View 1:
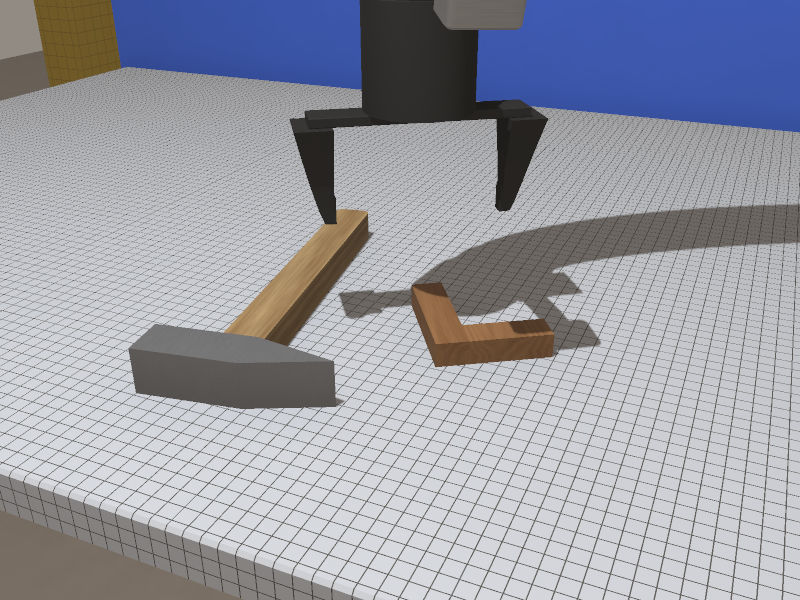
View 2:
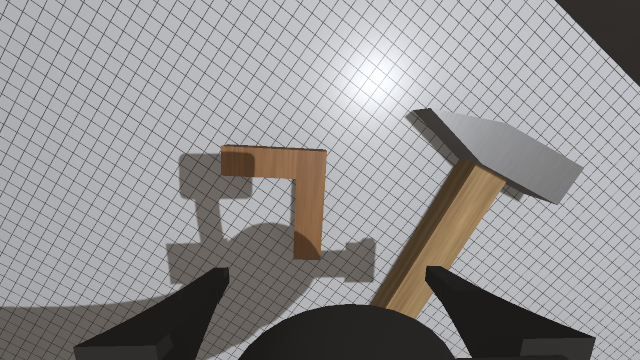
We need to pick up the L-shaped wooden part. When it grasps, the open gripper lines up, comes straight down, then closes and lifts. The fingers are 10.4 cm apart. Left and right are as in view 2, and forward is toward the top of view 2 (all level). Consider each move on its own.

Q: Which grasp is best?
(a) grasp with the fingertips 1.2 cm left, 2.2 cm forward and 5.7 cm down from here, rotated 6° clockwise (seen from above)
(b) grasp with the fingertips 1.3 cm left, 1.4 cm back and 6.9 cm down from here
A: (b)

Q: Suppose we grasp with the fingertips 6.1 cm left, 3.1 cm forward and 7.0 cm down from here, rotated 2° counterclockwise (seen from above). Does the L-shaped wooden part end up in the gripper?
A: No

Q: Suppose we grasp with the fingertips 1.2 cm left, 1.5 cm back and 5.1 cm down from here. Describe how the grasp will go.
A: A finger catches its edge, and pushes it aside.

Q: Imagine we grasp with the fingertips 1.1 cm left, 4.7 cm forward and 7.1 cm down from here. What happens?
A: A finger hits the L-shaped wooden part on the way in.

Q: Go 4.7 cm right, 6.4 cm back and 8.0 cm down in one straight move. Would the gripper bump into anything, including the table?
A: Yes.

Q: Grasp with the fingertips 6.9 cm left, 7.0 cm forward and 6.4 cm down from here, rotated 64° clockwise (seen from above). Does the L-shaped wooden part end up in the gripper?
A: No.

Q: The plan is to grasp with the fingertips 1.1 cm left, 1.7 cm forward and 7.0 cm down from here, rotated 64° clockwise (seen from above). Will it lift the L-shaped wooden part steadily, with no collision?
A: No.

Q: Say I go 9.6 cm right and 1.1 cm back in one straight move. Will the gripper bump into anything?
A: No.

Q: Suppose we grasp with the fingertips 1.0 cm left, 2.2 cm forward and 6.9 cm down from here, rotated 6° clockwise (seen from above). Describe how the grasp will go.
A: It's held firmly, and lifts cleanly.

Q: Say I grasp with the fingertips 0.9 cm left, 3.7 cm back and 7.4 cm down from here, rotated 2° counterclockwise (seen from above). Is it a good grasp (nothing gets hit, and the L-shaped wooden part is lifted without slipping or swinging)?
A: No
